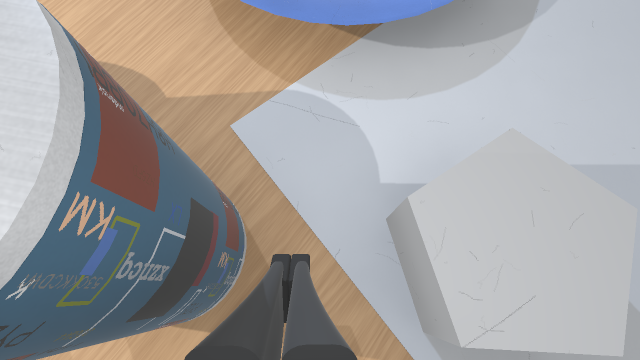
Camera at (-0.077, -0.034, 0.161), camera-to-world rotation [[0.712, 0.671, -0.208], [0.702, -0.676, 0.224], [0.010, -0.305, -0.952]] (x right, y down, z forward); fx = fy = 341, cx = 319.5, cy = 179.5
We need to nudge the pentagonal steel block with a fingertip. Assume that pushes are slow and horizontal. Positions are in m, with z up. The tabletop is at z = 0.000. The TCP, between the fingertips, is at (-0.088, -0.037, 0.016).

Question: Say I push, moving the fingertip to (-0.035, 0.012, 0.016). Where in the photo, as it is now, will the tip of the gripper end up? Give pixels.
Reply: (467, 280)

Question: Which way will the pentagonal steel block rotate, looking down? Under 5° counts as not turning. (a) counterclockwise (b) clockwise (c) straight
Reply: a
